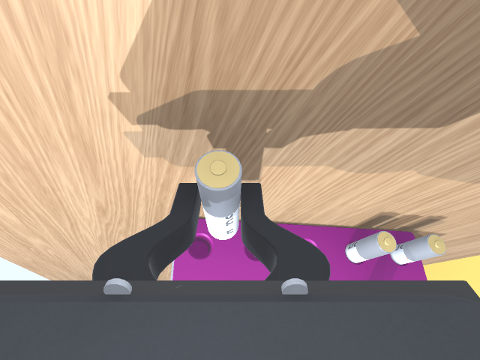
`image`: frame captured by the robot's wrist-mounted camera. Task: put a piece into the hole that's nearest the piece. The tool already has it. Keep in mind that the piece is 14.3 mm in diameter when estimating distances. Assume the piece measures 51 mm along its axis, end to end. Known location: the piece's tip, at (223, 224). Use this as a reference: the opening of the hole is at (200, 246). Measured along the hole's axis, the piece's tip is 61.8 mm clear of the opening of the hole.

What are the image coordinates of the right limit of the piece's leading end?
(238, 224)

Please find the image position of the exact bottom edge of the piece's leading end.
(222, 240)

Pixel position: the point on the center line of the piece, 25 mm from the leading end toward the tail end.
(221, 202)

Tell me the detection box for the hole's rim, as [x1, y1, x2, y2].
[188, 235, 211, 257]

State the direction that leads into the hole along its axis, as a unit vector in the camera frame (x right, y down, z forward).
[-0.22, 0.42, 0.88]

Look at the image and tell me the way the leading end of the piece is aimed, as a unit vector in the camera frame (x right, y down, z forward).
[-0.02, 0.47, 0.88]

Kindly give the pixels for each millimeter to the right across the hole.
1.5

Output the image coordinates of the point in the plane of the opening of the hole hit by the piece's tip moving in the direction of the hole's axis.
(206, 252)

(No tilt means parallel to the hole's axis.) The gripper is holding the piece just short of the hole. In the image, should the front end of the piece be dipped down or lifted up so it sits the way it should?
up

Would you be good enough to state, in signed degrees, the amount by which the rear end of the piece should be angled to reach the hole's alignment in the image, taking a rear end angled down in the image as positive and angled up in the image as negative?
+2°

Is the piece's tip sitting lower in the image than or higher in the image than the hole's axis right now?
Lower

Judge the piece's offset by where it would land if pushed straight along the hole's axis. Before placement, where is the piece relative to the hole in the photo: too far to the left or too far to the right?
It's too far to the right.

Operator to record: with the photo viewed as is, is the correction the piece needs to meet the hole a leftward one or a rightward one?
Leftward
